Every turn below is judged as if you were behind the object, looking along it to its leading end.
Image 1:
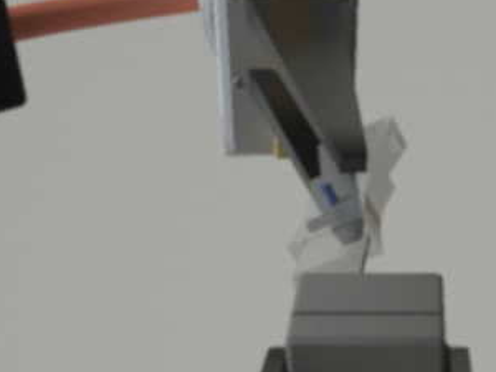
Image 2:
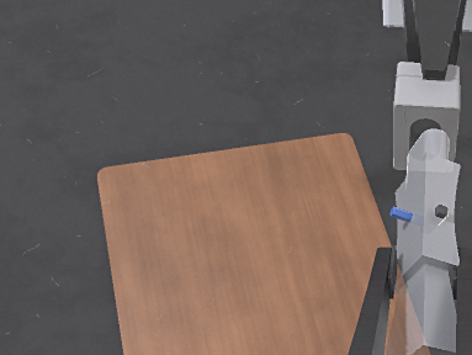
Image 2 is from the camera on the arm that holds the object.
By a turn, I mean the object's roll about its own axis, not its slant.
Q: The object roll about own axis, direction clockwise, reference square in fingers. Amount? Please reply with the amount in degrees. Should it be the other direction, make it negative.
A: 30

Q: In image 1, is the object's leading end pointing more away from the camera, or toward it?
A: toward

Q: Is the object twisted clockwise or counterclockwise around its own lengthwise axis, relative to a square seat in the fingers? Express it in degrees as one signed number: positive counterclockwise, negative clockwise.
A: -30
